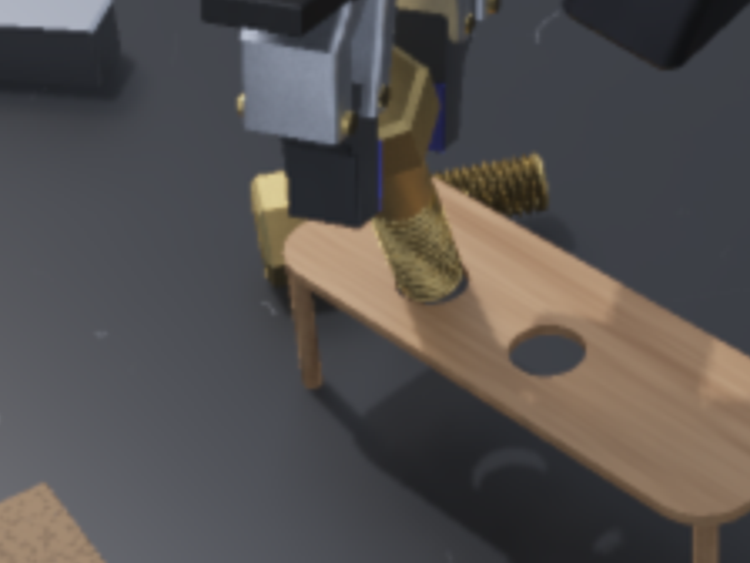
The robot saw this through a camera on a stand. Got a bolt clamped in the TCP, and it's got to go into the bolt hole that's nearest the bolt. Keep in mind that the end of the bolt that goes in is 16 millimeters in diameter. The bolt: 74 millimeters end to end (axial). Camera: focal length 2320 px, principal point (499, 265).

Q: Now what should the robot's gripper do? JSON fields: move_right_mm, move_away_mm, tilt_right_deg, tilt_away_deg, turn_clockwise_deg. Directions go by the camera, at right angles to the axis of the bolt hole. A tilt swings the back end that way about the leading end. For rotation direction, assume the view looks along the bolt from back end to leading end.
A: {"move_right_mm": 0.4, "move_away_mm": 0.8, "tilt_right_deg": 8, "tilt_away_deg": 20, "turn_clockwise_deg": 0}
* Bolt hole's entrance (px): (432, 280)
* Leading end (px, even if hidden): (429, 273)
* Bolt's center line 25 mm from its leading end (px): (407, 215)
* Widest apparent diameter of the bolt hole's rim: 75 px
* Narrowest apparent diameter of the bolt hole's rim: 47 px
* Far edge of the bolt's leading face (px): (425, 246)
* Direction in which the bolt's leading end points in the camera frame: [0.17, 0.50, 0.85]
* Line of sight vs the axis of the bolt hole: 51°
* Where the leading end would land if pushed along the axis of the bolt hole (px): (430, 282)
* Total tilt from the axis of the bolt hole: 22°
